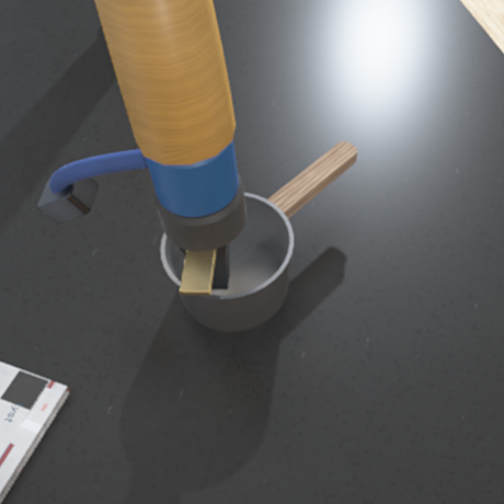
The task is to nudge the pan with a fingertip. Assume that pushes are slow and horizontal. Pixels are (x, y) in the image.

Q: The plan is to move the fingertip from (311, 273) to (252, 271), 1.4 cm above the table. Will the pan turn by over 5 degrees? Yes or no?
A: No
